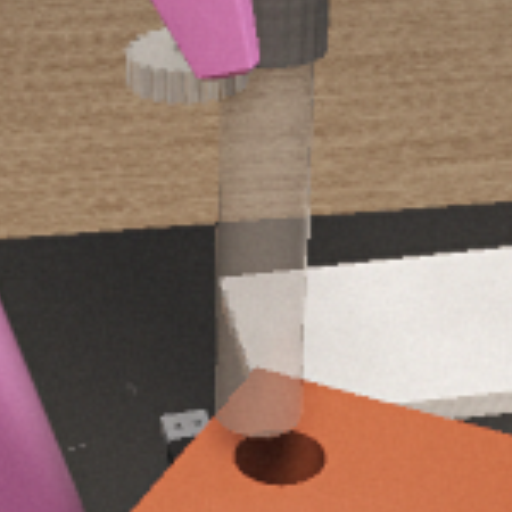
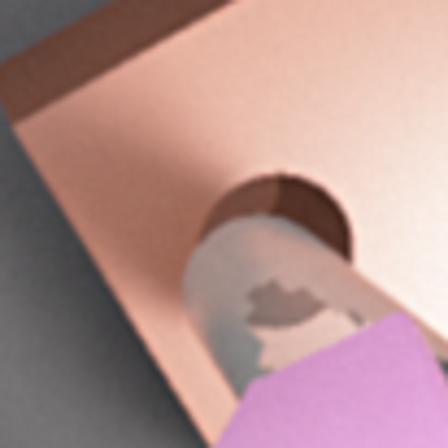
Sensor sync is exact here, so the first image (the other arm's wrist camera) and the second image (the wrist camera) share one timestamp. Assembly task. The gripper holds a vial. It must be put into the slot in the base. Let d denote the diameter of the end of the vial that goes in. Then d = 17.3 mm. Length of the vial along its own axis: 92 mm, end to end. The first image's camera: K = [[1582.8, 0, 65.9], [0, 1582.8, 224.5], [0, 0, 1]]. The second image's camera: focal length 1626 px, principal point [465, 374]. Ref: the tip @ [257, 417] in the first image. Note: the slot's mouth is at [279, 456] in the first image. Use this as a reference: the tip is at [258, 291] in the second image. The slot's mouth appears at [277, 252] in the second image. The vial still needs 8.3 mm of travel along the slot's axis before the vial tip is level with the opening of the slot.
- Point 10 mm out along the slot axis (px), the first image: [279, 416]
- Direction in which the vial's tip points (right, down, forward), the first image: [0.03, 0.91, 0.42]
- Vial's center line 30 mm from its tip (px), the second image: [312, 350]
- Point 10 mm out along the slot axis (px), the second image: [297, 272]
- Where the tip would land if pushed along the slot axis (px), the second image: [243, 273]
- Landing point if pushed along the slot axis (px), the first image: [258, 450]
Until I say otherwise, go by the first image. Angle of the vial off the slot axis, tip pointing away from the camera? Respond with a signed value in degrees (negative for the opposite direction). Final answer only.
-4
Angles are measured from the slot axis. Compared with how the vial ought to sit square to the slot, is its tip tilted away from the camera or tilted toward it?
Toward it
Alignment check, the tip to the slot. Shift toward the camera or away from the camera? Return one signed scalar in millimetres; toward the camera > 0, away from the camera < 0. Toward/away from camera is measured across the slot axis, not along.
2.0
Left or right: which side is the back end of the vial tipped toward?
Right
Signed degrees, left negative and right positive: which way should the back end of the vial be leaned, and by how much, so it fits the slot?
-2°
